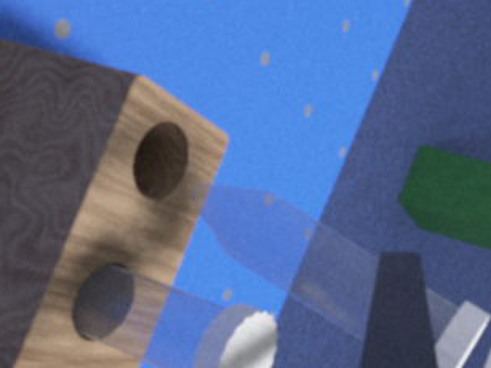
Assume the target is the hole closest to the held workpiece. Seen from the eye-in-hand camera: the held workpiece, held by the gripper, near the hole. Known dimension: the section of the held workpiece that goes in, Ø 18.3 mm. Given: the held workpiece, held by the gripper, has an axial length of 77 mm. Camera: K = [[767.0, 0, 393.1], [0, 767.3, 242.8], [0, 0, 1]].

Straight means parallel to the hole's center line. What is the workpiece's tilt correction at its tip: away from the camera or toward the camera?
The tip needs 11° away from the camera.

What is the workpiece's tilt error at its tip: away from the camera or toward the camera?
The tip is off by 11° toward the camera.

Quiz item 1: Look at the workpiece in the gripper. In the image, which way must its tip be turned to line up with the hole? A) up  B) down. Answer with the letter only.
B

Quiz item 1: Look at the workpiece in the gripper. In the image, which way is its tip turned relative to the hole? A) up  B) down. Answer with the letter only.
A

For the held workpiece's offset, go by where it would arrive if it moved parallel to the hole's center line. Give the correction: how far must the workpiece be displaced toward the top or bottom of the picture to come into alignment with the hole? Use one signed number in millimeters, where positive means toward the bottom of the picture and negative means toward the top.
-4 mm

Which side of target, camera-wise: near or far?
Far.

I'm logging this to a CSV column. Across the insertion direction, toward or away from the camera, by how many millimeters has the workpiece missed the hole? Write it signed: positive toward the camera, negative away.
-1

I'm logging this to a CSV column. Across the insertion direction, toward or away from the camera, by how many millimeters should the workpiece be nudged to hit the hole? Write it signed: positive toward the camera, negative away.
1
